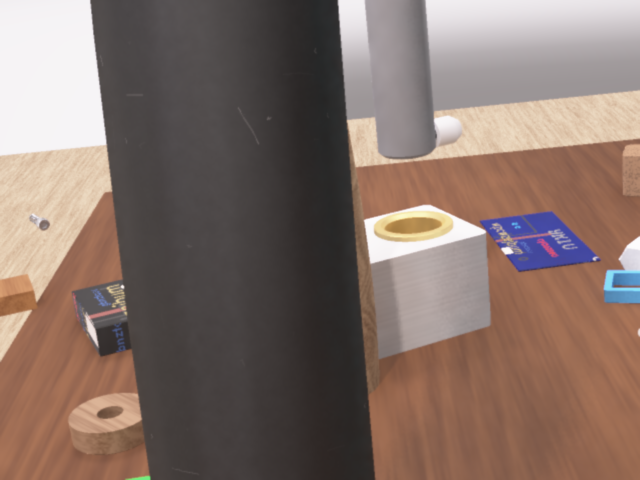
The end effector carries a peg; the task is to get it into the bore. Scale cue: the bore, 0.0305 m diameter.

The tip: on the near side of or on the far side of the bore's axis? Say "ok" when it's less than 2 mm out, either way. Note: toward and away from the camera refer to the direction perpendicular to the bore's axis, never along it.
ok
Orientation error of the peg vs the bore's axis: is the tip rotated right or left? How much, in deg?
0°
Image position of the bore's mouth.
(413, 222)
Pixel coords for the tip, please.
(407, 152)
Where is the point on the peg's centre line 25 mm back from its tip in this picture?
(403, 105)
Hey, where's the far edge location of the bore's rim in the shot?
(412, 213)
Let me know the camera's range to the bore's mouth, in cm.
59.3 cm
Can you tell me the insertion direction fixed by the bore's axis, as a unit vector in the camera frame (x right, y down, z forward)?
[0.10, 0.94, 0.33]
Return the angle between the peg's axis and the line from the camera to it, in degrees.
75
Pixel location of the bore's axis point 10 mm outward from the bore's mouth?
(411, 204)
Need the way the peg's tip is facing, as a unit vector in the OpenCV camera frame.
[0.10, 0.94, 0.33]
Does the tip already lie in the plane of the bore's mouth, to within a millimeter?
no
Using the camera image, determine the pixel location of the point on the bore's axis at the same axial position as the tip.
(407, 152)
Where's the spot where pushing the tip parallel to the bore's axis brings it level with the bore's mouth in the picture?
(412, 222)
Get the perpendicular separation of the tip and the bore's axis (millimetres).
0.1
